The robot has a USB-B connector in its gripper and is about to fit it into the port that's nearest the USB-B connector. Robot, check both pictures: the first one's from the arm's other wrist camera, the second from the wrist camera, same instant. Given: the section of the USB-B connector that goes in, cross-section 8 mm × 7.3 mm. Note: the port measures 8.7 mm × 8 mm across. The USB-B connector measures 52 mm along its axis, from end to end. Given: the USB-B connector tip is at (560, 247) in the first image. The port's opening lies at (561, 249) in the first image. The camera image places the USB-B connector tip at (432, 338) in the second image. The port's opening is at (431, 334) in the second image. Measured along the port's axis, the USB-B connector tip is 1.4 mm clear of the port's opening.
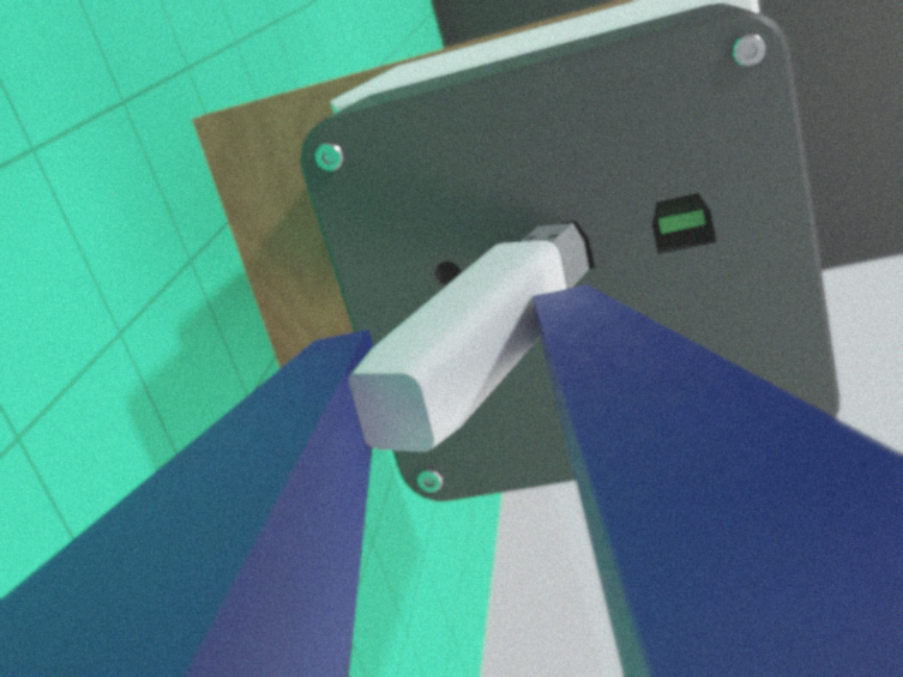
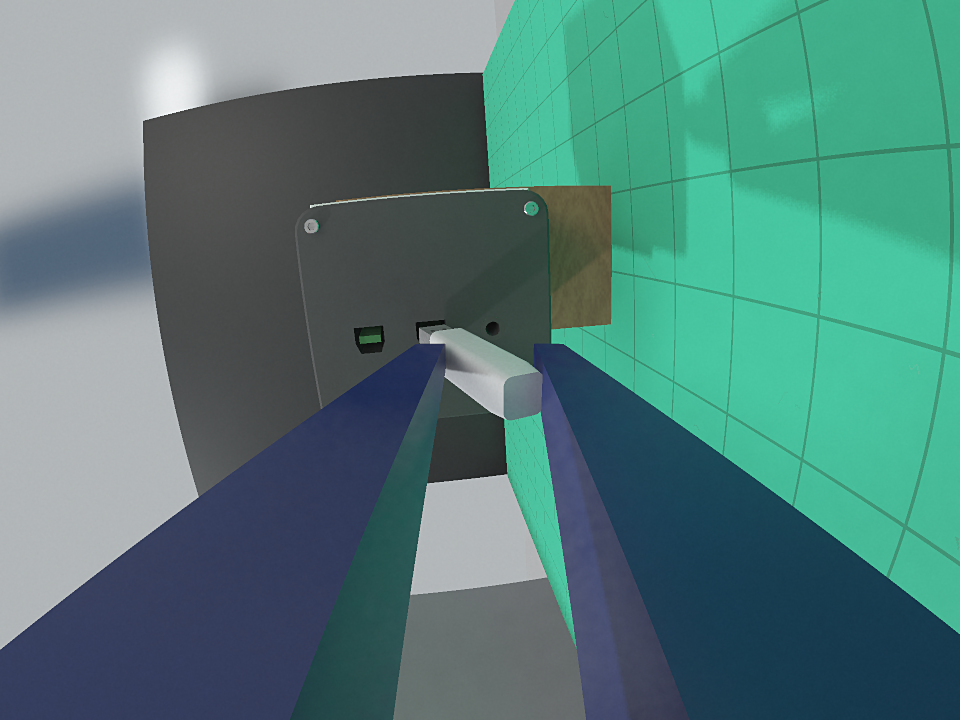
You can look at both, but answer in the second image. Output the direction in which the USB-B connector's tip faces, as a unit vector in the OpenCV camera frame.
[-0.46, -0.26, 0.85]

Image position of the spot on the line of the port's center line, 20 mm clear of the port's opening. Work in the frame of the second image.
(434, 355)

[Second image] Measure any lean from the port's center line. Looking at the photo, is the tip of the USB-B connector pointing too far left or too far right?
It's pointing too far left.

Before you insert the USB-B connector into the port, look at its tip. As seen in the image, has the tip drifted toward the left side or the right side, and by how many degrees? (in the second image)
The left side, 19 degrees

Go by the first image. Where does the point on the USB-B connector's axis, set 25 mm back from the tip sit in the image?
(492, 313)

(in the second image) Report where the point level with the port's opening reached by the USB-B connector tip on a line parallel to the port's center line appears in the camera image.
(431, 336)

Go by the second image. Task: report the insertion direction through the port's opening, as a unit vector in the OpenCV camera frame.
[-0.15, -0.31, 0.94]

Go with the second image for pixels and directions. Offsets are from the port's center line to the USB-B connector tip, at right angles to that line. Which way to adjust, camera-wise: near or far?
Near.

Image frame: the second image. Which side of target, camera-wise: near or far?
Far.

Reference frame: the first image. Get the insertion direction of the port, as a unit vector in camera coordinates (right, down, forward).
[0.14, -0.36, 0.92]

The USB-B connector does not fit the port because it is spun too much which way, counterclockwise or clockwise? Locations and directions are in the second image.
clockwise

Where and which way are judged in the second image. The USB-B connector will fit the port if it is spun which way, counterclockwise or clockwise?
counterclockwise

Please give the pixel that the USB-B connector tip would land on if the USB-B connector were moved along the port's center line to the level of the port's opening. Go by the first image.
(560, 244)

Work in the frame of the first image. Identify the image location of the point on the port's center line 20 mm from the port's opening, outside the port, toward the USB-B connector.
(556, 291)

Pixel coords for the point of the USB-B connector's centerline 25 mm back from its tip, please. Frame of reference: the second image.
(468, 361)

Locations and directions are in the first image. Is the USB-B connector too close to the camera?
Yes.

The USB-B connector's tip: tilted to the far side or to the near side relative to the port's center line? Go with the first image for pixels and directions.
near side

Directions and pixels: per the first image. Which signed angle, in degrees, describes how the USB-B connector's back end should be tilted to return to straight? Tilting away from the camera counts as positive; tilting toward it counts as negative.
-7°
